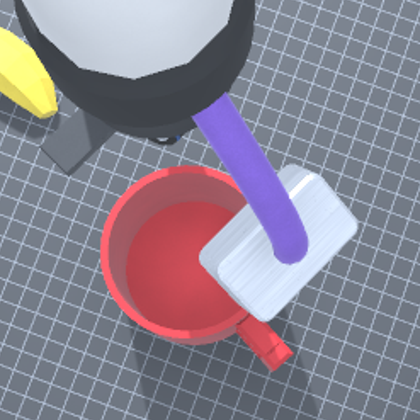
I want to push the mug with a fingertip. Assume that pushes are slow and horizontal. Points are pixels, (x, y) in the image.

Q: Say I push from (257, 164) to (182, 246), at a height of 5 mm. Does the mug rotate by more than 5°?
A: Yes.
